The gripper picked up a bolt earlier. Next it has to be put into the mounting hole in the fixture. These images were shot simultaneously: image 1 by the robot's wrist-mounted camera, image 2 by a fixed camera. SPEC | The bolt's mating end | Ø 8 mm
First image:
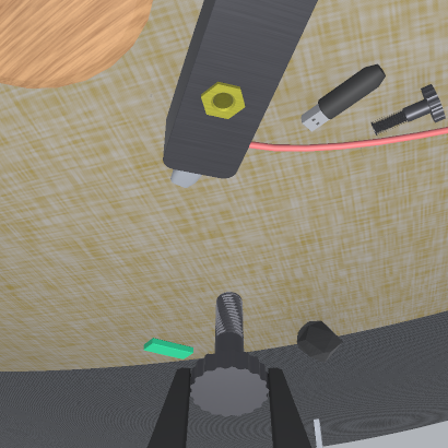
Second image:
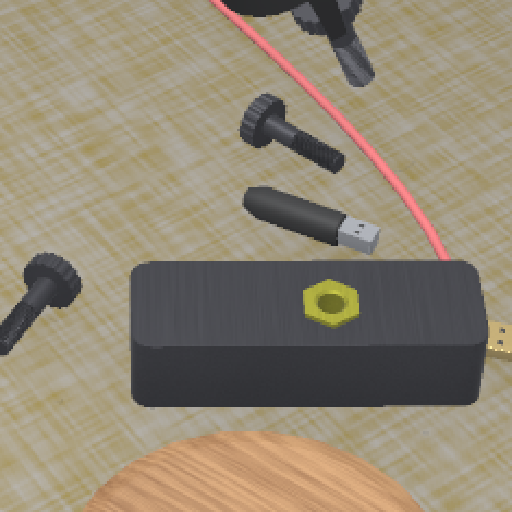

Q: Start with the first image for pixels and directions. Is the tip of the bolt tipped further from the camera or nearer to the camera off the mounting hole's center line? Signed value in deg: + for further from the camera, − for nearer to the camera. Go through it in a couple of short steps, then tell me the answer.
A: If it were straight, the bolt would be seen about 62° from end-on
It's seen about 39° from end-on
Its rear end leans 62 - 39 = 23° nearer to the camera, so its tip points further from the camera
Answer: 23
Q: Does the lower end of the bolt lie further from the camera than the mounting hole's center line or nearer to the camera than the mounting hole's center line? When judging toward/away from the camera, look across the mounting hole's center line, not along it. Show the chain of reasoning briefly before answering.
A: The first image: tip at [229, 301], mounting hole at [223, 102]
The second image: tip at [361, 77], mounting hole at [331, 301]
Let g be the gap along the axis, d the offset away from the first image's camera, and s the offset to the right in the first image
s ≈ -0.8 mm
In the first image it looks 59.0 mm out along the axis: 0.63 g + 0.78 d = 59.0
In the second image it looks 3.0 mm across the axis (right is positive): 0.89 d - 0.45 s = 3.0
Solving: g = 90.0 mm, d = 3.0 mm
Answer: further
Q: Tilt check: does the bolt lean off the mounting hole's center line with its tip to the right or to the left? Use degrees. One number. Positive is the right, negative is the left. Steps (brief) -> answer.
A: Tip at [229, 301]
30 mm back along its center line: [229, 373]
If it were straight, that would be at [233, 395]
The difference has a component of 2.9 px to the left
At about 3.85 px/mm, that's 2.9 / 3.85 = 0.8 mm
Its rear end leans asin(0.8 / 30) = 2° that way, so its tip points to the right
Answer: 2
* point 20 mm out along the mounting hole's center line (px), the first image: [224, 134]
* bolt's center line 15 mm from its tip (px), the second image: [346, 44]
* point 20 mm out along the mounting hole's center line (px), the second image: [335, 255]
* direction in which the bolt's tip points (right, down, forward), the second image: [0.38, 0.58, 0.72]
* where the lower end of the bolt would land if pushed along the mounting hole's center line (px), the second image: [341, 301]
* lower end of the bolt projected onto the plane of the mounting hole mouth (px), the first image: [221, 107]
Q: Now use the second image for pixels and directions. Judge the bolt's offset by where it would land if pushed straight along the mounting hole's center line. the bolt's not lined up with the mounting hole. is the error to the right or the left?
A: to the right
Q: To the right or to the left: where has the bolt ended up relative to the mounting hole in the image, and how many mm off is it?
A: To the right, 3.0 mm
